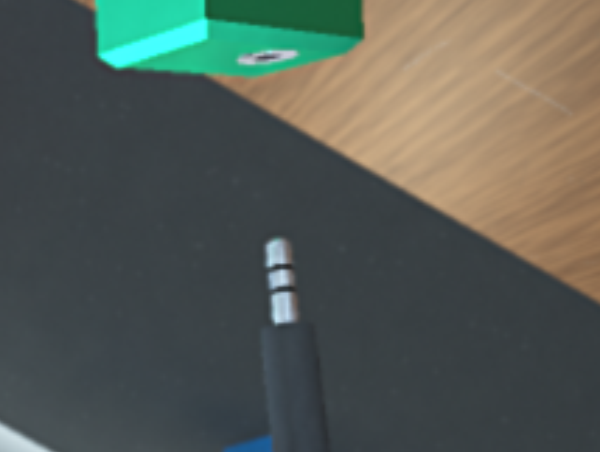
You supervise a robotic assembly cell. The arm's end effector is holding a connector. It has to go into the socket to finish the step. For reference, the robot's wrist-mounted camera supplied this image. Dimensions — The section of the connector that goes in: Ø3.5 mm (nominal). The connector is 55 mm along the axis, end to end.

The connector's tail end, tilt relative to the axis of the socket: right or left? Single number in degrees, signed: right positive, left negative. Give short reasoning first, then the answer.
Tip at (277, 241)
30 mm back along its center line: (299, 435)
If it were straight, that would be at (285, 434)
The difference has a component of 13.2 px right
At about 6.99 px/mm, that's 13.2 / 6.99 = 1.9 mm
Its tail end leans asin(1.9 / 30) = 4° that way, so its tip points left
So: 4
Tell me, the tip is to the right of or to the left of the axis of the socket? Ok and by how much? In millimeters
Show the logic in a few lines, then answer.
Tip at (277, 241), socket at (267, 57)
Gap along the axis ≈ 28.0 mm
Pushed straight in, it lands at (270, 54)
Its miss has a component of 3.0 px right
Scale that way ≈ 6.94 px/mm
Offset = 3.0 / 6.94 = 0.4 mm
So: right, 0.4 mm
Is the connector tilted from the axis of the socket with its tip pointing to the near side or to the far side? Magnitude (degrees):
far side, 21 degrees
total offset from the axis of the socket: 2.0 mm
